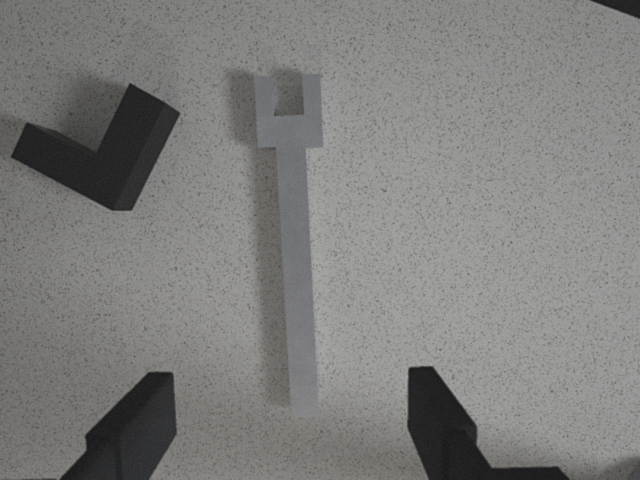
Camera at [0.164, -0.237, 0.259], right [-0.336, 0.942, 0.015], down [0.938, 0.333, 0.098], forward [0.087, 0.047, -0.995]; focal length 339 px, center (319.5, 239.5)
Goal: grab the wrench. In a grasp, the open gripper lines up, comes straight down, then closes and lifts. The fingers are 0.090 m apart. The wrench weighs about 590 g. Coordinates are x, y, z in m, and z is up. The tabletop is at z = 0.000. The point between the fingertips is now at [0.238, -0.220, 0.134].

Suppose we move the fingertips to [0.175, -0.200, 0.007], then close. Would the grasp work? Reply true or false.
false

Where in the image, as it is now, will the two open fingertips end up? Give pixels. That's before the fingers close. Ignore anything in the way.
[296, 237] and [416, 235]

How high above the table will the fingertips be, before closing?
0.007 m
